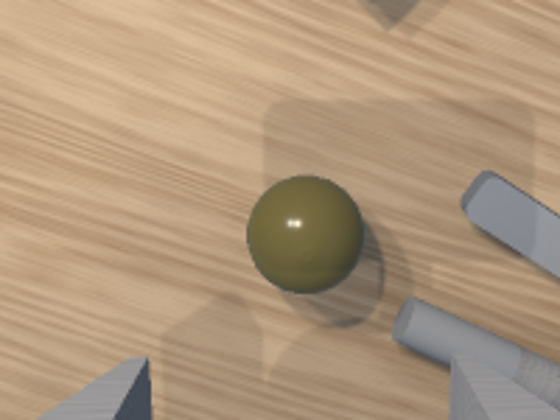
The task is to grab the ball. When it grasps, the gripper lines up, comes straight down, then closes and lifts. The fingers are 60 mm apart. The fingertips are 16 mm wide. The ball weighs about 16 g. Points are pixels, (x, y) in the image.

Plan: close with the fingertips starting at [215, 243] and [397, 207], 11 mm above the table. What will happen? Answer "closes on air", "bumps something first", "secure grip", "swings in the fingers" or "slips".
secure grip
